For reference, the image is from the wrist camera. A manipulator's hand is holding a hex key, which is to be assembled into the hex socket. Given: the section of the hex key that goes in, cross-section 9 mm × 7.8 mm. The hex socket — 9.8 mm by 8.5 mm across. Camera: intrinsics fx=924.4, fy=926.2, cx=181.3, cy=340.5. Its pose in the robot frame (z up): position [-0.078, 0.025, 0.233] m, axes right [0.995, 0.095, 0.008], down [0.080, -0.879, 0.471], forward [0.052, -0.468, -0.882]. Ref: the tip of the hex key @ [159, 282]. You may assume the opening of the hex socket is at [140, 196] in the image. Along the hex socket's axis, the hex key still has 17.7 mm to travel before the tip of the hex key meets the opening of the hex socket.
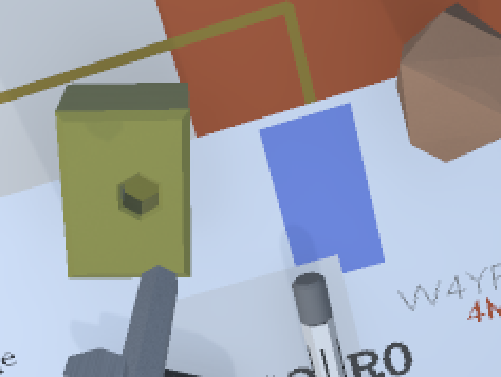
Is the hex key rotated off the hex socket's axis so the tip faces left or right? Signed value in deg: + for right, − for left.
4
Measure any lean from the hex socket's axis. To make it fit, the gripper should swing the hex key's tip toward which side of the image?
Left
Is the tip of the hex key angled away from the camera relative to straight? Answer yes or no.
no
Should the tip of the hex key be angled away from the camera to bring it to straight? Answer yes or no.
yes
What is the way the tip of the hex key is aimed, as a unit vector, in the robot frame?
[0.07, 0.05, -1.00]
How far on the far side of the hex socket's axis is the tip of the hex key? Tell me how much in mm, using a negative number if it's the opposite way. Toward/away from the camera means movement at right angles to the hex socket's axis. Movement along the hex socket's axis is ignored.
13
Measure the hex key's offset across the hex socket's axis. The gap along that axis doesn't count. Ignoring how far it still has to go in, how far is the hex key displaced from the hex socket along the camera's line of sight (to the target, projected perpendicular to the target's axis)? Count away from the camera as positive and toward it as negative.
+13 mm
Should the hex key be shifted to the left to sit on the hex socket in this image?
Yes
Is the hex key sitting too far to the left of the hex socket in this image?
No
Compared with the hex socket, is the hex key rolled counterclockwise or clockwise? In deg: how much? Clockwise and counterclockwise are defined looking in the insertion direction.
Counterclockwise, 1 degree
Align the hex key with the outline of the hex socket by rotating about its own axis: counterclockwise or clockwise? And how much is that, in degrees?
Clockwise, 1 degree
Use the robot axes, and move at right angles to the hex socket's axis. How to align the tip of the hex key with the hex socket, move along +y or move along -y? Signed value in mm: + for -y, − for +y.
-13
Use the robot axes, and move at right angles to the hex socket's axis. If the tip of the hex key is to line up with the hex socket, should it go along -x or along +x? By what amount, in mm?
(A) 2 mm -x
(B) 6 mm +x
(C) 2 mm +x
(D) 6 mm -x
D
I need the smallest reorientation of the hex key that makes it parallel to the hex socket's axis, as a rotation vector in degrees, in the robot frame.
[-3, 4, 0]
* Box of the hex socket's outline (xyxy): [121, 177, 158, 215]
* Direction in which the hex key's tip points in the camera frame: [0.07, -0.50, 0.86]
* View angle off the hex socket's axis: 19 degrees
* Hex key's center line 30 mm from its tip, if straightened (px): [157, 346]
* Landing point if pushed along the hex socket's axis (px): [160, 251]
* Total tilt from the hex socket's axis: 5 degrees
